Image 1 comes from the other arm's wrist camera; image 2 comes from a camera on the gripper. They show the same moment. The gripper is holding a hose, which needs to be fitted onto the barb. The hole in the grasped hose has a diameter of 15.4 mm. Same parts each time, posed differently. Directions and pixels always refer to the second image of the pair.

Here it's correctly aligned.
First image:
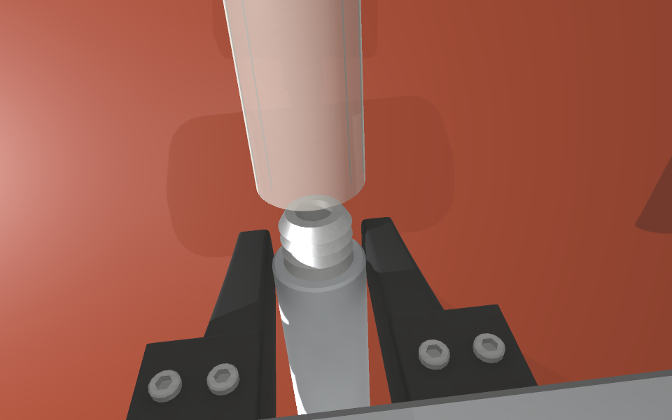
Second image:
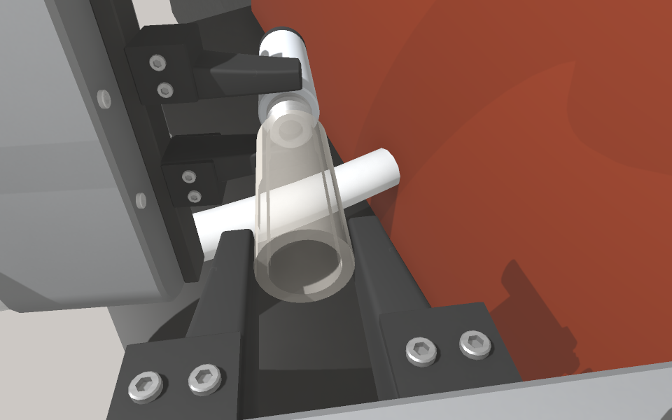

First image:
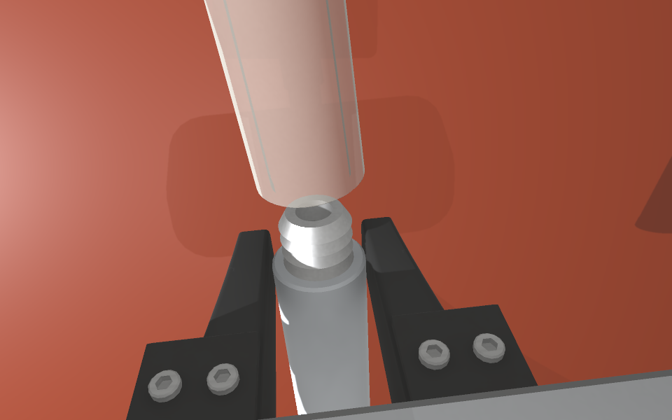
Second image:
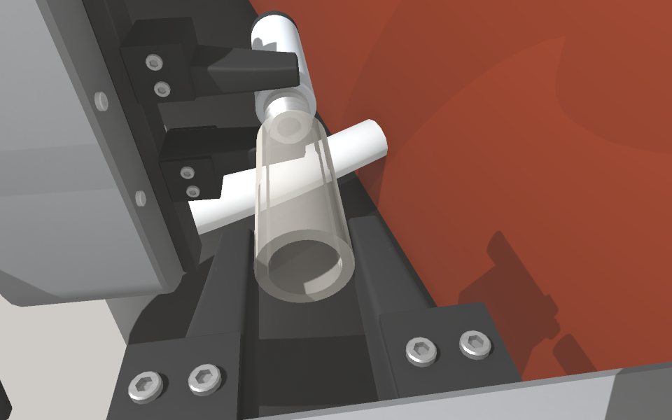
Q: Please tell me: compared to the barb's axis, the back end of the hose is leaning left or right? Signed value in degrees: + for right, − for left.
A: -2
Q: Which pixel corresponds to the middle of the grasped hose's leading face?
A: [292, 141]
